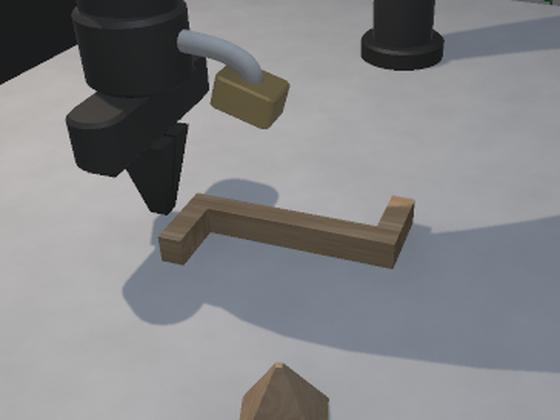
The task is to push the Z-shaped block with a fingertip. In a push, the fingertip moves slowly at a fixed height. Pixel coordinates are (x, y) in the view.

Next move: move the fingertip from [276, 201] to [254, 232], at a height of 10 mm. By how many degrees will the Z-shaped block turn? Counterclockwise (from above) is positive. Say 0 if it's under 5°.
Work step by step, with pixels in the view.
In the view, it goes mostly down.
The center of mass is at [290, 229].
The push's line passes left of the center of mass.
Pushing down, left of the center of mass, turns it counterclockwise.
Answer: 17
